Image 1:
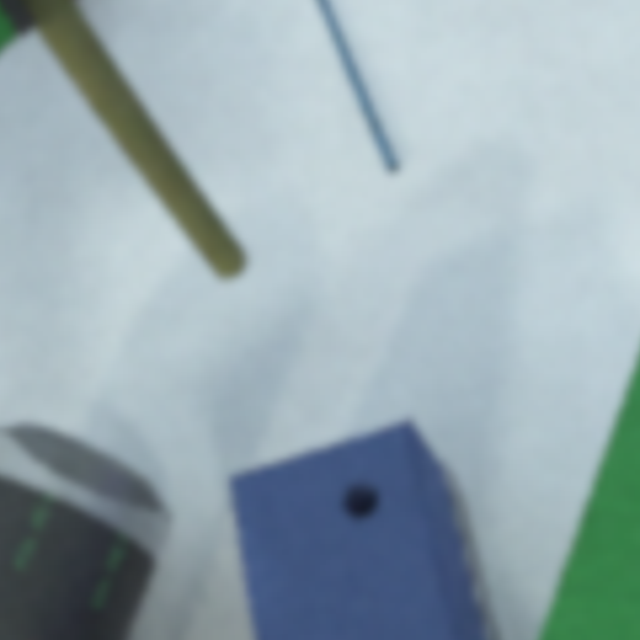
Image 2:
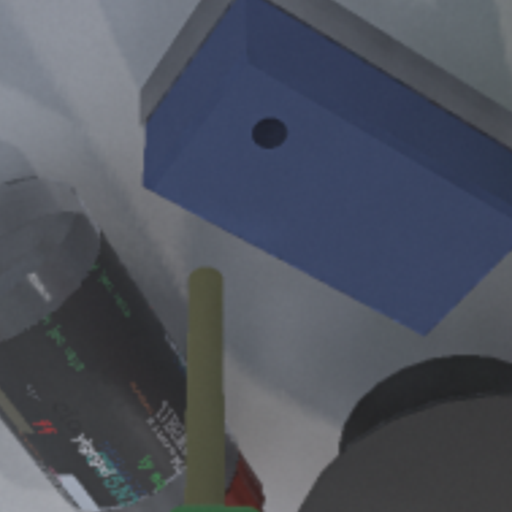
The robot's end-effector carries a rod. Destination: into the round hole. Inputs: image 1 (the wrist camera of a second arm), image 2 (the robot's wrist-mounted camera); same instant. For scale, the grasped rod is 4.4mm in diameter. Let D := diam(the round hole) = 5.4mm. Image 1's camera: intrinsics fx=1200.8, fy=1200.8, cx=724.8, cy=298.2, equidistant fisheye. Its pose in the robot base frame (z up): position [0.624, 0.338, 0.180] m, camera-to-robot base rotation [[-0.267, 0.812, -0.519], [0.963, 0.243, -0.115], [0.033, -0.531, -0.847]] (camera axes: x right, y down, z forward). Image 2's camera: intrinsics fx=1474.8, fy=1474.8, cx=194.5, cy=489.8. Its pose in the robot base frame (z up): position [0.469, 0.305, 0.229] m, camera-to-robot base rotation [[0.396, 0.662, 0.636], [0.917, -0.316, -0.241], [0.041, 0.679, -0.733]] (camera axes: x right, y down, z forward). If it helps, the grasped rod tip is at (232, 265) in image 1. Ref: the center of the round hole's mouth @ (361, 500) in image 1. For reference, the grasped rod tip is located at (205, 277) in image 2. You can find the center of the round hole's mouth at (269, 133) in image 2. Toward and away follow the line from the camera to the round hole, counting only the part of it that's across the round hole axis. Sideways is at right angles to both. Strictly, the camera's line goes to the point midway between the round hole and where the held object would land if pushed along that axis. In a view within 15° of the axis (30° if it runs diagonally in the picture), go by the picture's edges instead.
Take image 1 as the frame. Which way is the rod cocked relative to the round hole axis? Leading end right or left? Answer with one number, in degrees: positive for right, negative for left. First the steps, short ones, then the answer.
Leading end at (232, 265)
30 mm back along its center line: (111, 98)
If it were straight, that would be at (114, 95)
The difference has a component of 3.8 px left
At about 10.63 px/mm, that's 3.8 / 10.63 = 0.4 mm
Its tail end leans asin(0.4 / 30) = 1° that way, so its leading end points right
Answer: 1
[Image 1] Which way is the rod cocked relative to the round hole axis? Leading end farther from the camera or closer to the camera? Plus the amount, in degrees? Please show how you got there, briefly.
If it were straight, the rod would be seen about 41° from end-on
It's seen about 41° from end-on
Its tail end leans 41 - 41 = 0°
Answer: 0 degrees
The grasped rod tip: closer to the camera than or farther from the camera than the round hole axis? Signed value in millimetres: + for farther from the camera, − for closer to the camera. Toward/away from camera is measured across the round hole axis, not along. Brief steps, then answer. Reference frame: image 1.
Image 1: leading end at (232, 265), round hole at (361, 500)
Image 2: leading end at (205, 277), round hole at (269, 133)
Let g be the gap along the axis, d the offset away from image 1's camera, and s the offset to the right in image 1
s ≈ 5.7 mm
In image 1 it looks 29.2 mm out along the axis: 0.48 g + 0.88 d - 0.03 s = 29.2
In image 2 it looks 17.2 mm out along the axis: 0.56 g - 0.17 d - 0.81 s = 17.2
Solving: g = 42.1 mm, d = 10.4 mm
Answer: 10.4
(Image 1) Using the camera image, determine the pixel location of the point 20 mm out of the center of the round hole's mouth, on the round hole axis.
(309, 441)
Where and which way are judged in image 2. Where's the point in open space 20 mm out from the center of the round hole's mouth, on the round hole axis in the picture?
(273, 214)
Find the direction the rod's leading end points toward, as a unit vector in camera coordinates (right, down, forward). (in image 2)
[0.01, -0.74, 0.67]
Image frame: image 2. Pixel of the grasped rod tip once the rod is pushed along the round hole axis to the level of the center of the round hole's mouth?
(207, 92)
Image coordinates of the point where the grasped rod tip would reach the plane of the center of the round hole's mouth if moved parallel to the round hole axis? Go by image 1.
(351, 425)
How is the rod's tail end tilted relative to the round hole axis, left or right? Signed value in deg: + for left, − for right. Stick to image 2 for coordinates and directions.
0
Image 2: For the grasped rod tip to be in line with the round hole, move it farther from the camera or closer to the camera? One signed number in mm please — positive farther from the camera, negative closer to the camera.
7.3
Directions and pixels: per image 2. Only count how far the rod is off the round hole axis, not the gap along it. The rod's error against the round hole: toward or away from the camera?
Toward
